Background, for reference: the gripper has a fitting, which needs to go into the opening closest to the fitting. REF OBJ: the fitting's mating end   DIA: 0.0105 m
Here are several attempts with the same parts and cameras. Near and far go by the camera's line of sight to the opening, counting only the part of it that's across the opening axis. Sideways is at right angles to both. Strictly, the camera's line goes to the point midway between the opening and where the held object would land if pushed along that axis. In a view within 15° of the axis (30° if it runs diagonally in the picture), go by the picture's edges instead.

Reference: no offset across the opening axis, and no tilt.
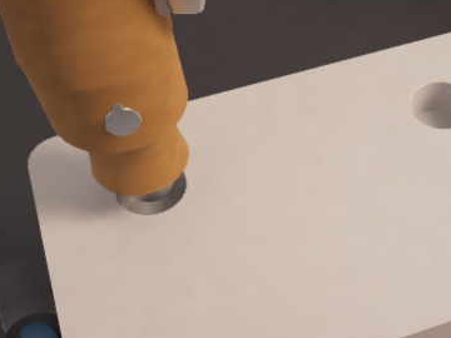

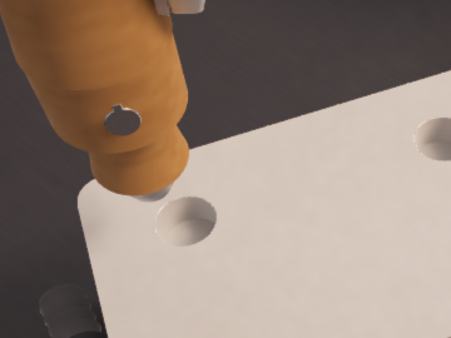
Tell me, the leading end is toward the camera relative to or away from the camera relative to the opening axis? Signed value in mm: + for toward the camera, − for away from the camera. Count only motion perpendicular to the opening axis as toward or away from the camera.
3
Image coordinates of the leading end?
(151, 186)
